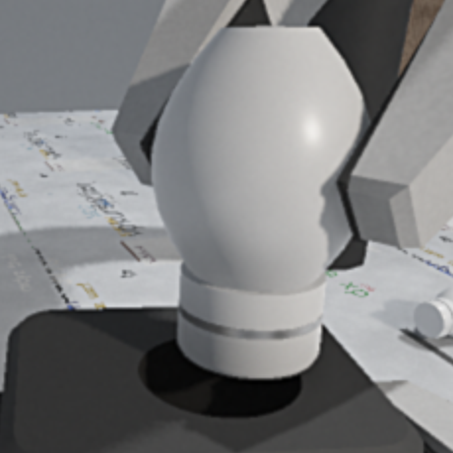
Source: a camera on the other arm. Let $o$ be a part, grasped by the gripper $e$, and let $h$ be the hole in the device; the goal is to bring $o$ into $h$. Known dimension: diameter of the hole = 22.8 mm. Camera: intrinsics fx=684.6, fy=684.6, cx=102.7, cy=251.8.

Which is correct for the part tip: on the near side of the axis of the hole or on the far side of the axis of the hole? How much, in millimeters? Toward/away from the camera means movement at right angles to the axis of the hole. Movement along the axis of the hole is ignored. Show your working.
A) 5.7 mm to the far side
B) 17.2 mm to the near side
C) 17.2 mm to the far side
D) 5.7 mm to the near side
Tip at [246, 347], hole at [218, 372]
Gap along the axis ≈ 1.5 mm
Pushed straight in, it lands at [245, 356]
Its miss has a component of 19.3 px to the far side
Scale that way ≈ 3.38 px/mm
Offset = 19.3 / 3.38 = 5.7 mm
=> A
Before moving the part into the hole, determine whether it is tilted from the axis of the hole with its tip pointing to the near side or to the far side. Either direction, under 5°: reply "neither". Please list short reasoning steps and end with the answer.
Tip at [246, 347]
30 mm back along its center line: [261, 141]
If it were straight, that would be at [265, 143]
The difference has a component of 1.9 px to the far side
At about 1.42 px/mm, that's 1.9 / 1.42 = 1.3 mm
Its back end leans asin(1.3 / 30) = 2° that way, so its tip points to the near side
=> neither
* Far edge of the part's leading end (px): [247, 322]
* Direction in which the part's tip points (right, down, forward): [0.00, 0.95, 0.30]
